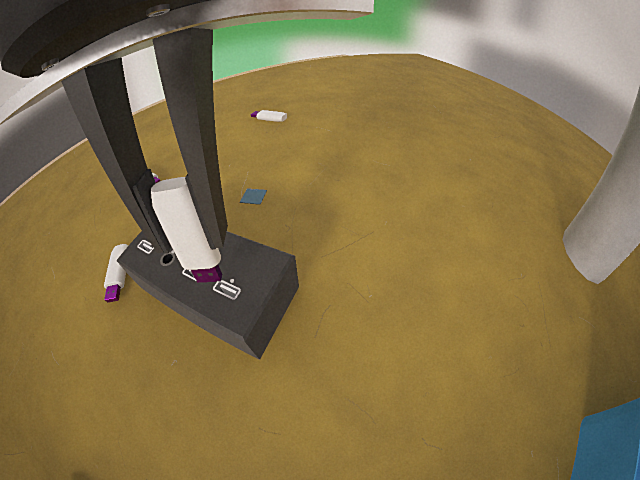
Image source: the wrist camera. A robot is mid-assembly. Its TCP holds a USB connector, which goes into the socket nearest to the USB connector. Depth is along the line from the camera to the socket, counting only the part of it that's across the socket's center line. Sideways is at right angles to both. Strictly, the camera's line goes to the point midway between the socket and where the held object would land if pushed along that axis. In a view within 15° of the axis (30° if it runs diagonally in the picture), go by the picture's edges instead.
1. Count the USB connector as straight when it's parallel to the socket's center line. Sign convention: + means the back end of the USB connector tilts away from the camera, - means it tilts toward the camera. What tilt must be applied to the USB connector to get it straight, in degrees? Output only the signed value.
-5

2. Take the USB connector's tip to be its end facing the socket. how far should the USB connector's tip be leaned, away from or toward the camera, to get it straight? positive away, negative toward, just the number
+5°

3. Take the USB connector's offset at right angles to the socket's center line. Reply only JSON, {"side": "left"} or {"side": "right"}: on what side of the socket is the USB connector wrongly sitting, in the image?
{"side": "left"}

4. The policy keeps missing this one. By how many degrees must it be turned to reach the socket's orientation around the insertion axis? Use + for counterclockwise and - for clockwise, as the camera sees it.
-29°

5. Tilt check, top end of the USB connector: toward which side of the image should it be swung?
Left

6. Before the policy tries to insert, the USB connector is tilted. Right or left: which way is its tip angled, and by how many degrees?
Left, 4 degrees
